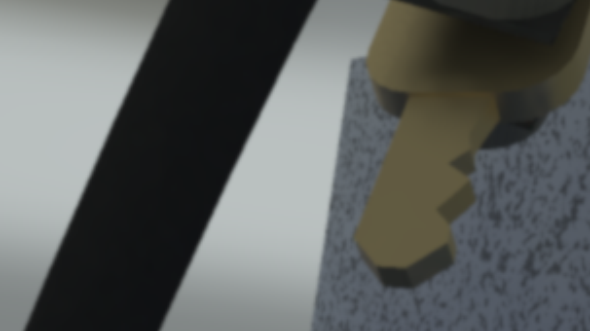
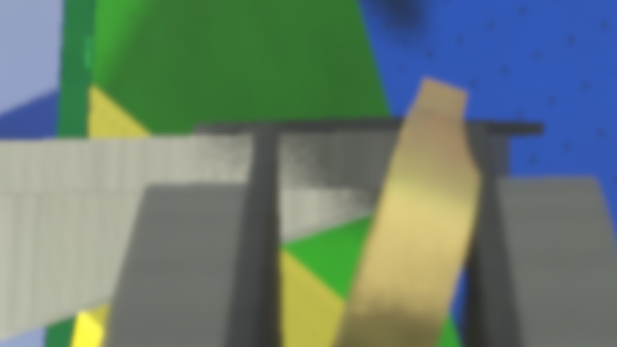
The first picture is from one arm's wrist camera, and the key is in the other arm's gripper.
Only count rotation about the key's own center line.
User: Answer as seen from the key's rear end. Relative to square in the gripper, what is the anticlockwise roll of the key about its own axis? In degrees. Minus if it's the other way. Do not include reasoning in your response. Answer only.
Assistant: -18

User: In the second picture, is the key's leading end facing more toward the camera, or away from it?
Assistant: away

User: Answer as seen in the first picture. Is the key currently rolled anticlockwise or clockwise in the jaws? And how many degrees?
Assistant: anticlockwise, 18°
